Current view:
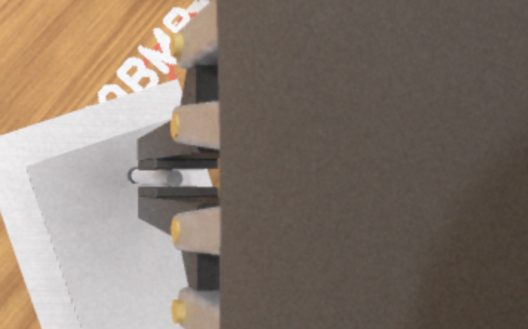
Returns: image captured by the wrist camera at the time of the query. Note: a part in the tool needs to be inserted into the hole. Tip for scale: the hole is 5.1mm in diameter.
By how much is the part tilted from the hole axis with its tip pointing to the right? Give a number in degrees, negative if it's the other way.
-5
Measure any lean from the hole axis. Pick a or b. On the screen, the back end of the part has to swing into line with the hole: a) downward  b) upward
b
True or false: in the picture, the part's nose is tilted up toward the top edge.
True
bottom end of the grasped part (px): (138, 175)
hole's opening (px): (136, 175)
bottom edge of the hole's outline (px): (136, 184)
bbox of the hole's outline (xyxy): [128, 167, 144, 184]
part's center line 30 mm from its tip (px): (169, 178)
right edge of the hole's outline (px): (144, 175)
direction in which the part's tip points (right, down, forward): [-0.24, -0.06, 0.97]
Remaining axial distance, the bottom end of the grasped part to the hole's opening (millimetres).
Can't tell exactly from nearly end-on: probably 0 to 5 mm. A side view would settle it.
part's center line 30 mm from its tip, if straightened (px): (159, 175)
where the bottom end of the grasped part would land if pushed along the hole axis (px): (137, 175)
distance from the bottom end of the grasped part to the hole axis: 0.3 mm
